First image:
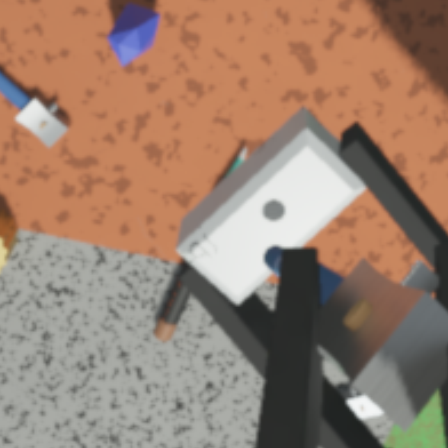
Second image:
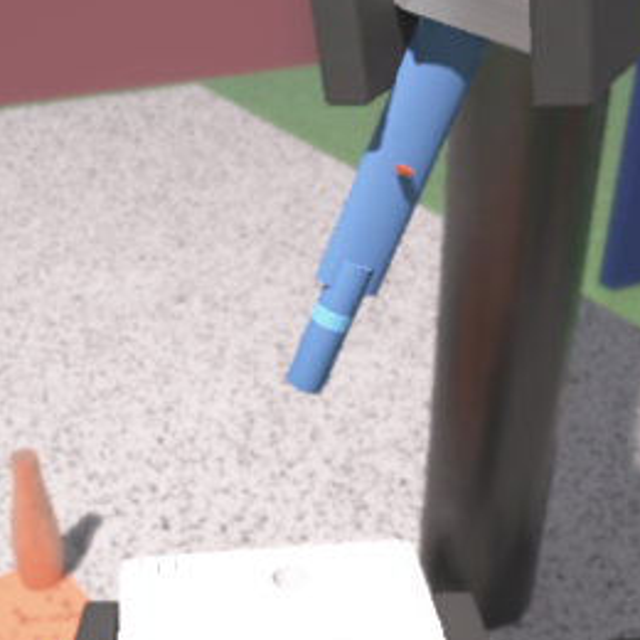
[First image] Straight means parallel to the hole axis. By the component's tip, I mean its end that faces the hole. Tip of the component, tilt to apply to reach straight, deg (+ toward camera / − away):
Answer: 16°

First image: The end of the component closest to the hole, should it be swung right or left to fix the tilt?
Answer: It should be swung right.

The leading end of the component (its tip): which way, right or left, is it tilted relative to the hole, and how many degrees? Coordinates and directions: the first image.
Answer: Left, 15°

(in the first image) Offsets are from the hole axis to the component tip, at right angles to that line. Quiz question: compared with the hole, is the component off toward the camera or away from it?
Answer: Toward it

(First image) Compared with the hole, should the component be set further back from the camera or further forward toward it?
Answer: Further back
